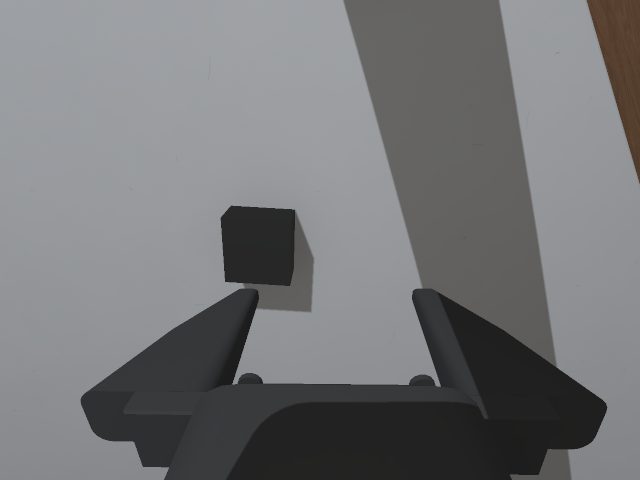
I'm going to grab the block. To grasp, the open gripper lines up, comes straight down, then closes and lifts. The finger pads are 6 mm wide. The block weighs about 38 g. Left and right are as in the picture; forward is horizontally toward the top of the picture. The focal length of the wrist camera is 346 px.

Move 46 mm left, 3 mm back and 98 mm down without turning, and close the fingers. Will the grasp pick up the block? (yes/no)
yes

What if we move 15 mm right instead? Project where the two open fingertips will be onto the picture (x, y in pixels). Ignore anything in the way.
(298, 295) and (453, 295)

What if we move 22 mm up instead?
(244, 333) and (427, 334)

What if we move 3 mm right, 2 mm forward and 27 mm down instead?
(277, 257) and (407, 256)

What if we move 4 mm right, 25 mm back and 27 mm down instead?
(281, 308) and (402, 308)

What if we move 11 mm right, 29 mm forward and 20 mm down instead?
(291, 204) and (437, 202)

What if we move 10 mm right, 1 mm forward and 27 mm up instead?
(274, 343) and (467, 344)

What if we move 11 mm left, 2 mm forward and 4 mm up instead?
(227, 296) and (384, 296)

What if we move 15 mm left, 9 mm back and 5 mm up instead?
(216, 320) and (369, 320)
